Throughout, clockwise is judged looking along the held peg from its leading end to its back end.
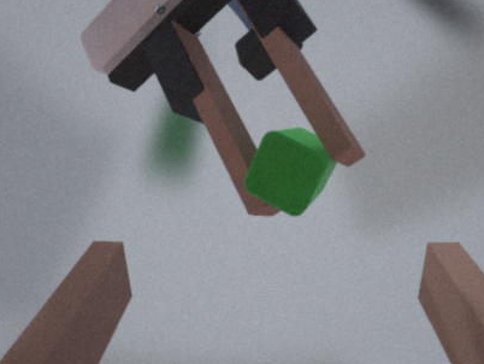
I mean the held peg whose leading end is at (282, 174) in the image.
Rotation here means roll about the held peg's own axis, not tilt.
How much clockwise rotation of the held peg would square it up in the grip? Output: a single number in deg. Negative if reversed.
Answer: 29.2
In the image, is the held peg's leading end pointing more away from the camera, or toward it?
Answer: Toward
